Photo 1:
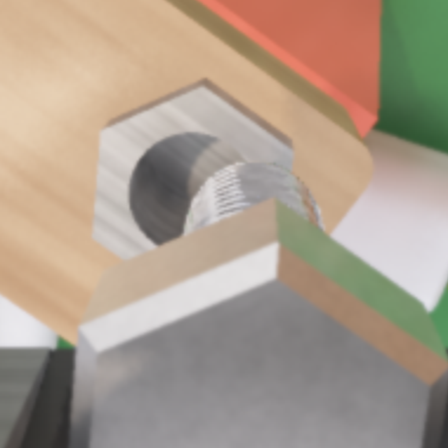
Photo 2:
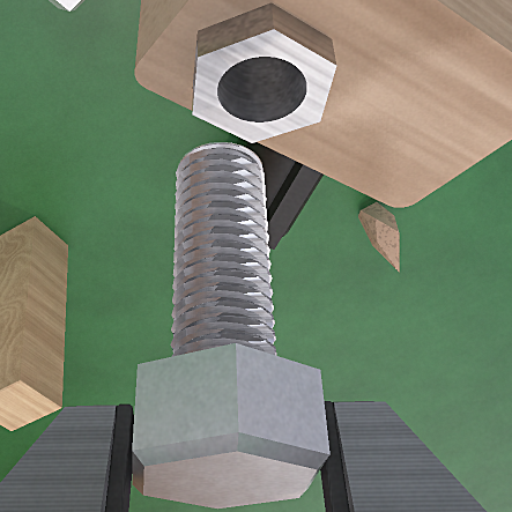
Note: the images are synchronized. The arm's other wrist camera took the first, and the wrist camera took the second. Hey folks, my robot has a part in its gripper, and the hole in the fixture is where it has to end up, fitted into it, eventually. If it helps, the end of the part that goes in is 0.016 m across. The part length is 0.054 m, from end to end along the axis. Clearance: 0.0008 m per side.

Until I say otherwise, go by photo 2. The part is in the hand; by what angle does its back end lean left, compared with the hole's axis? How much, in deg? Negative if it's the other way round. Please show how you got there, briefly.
Tip at [220, 169]
50 mm back along its center line: [225, 450]
If it were straight, that would be at [225, 450]
The difference has a component of 0.0 px right
At about 7.37 px/mm, that's 0.0 / 7.37 = 0.0 mm
Its back end leans asin(0.0 / 50) = 0° that way
Answer: 0

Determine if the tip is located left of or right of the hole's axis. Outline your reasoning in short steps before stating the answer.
Tip at [220, 169], hole at [262, 91]
Gap along the axis ≈ 18.5 mm
Pushed straight in, it lands at [218, 97]
Its miss has a component of 43.6 px left
Scale that way ≈ 5.09 px/mm
Offset = 43.6 / 5.09 = 8.6 mm
Answer: left

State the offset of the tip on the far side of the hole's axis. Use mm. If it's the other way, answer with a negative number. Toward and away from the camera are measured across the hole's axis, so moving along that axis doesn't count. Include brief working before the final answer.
Photo 2: tip at [220, 169], hole at [262, 91]
Photo 1: tip at [254, 223], hole at [192, 195]
Let g be the gap along the axis, d the offset away from photo 2's camera, and s the offset to the right in photo 2
s ≈ -8.6 mm
In photo 2 it looks 13.3 mm out along the axis: 0.69 g + 0.72 d + 0.03 s = 13.3
In photo 1 it looks 1.6 mm out along the axis: 0.27 g - 0.93 d + 0.26 s = 1.6
Solving: g = 18.4 mm, d = 1.2 mm
Answer: 1.2
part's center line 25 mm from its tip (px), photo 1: [254, 298]
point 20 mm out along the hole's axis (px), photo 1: [181, 239]
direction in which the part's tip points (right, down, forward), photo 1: [0.00, -0.19, 0.98]
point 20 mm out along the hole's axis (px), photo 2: [268, 169]
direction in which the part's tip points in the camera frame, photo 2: [-0.01, -0.77, 0.63]
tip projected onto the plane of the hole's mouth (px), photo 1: [254, 184]
